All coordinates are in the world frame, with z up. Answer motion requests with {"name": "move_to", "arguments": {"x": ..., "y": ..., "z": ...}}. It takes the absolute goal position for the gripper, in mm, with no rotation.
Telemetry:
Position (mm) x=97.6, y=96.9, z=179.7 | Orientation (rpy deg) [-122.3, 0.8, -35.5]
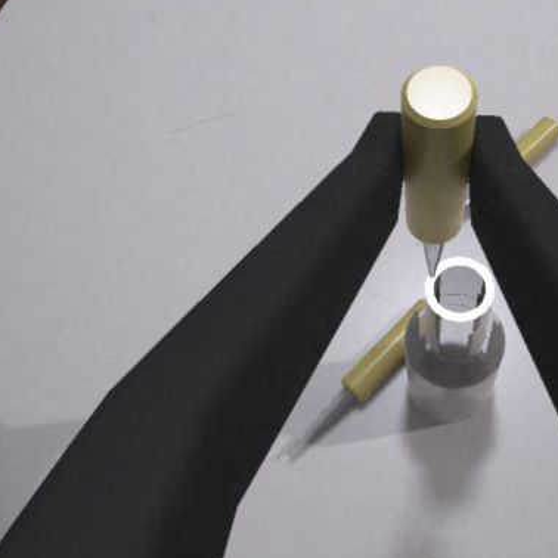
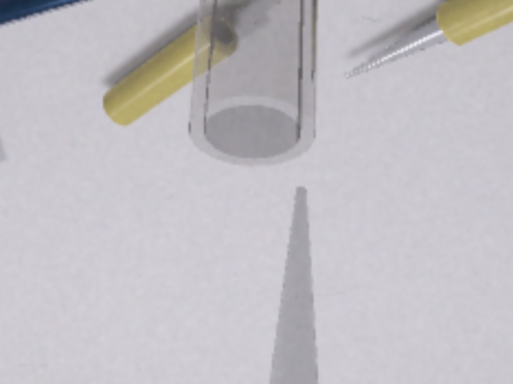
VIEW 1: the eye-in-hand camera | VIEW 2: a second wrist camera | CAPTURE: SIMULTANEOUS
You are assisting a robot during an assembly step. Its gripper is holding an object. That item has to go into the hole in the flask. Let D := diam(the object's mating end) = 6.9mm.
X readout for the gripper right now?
97.6
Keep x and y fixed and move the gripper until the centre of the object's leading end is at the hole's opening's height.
{"name": "move_to", "arguments": {"x": 97.6, "y": 96.9, "z": 169.7}}
